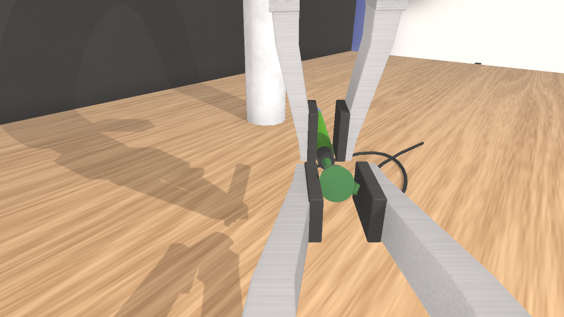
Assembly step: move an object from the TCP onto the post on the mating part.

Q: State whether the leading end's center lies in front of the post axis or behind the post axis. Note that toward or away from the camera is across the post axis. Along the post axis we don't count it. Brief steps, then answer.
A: Leading end at (334, 178), post at (327, 167)
Gap along the axis ≈ 20.0 mm
Pushed straight on, it lands at (330, 164)
Its miss has a component of 2.5 px toward the viewer
Scale that way ≈ 1.26 px/mm
Offset = 2.5 / 1.26 = 2.0 mm
Answer: In front
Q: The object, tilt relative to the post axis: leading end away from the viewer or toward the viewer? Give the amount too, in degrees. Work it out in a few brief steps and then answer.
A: If it were straight, the object would be seen about 30° from end-on
It's seen about 4° from end-on
Its tail end leans 30 - 4 = 26° toward the viewer, so its leading end points away from the viewer
Answer: 26 degrees away
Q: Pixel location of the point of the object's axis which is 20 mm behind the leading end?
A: (335, 180)
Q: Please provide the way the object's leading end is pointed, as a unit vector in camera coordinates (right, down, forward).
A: [0.15, 0.00, 0.99]
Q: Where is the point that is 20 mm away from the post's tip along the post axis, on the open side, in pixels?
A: (331, 181)
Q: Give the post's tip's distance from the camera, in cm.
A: 22.6 cm
